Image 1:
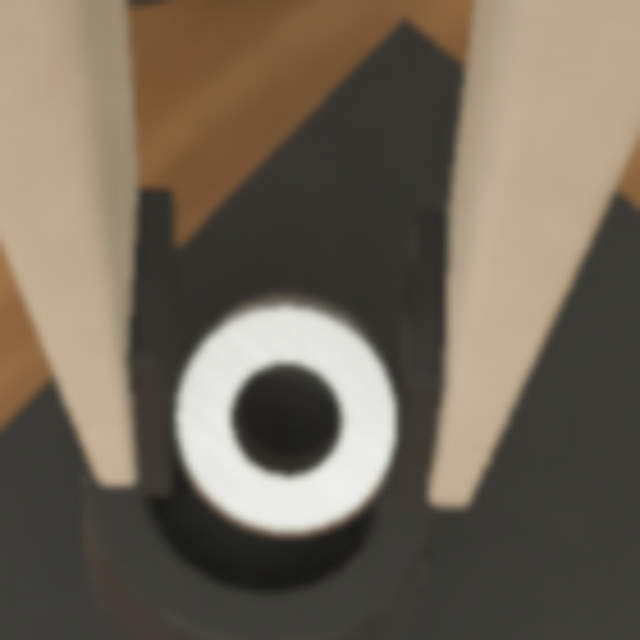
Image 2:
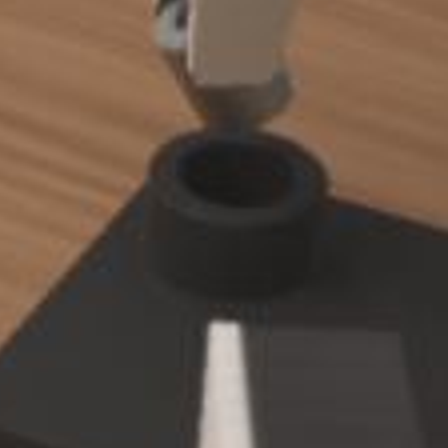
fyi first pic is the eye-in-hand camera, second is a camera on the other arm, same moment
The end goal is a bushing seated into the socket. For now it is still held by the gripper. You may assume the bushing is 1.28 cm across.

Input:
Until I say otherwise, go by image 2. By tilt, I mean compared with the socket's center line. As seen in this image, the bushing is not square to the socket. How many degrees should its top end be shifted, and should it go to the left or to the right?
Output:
29 degrees, to the right
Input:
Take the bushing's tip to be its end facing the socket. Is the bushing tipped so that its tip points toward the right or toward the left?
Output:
Its tip points toward the right.
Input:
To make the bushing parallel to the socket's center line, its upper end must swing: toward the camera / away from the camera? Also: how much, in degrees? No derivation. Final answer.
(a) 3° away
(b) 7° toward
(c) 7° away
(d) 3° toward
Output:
c
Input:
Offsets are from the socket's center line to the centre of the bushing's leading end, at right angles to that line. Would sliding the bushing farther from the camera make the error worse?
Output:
No
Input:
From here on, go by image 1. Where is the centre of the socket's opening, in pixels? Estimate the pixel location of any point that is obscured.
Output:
(264, 479)
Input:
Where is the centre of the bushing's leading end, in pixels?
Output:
(289, 402)
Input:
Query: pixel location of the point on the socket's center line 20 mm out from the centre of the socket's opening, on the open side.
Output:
(283, 333)
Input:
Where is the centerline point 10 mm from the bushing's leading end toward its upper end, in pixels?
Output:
(287, 414)
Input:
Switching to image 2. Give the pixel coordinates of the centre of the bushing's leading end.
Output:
(249, 102)
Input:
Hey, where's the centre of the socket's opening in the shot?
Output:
(238, 172)
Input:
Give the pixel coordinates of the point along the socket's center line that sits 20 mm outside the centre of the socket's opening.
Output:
(252, 36)
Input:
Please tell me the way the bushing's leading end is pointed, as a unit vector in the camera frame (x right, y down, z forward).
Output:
[0.46, 0.69, 0.56]
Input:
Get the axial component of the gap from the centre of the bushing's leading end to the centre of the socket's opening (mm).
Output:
11.0 mm
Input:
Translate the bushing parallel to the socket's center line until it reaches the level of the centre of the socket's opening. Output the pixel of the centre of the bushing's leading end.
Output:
(241, 176)
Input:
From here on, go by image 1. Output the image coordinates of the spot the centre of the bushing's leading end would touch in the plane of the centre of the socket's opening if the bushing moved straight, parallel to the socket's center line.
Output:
(278, 478)
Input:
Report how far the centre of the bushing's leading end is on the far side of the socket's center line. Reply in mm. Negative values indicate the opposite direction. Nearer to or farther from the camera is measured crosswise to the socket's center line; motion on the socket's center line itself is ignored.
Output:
0.2
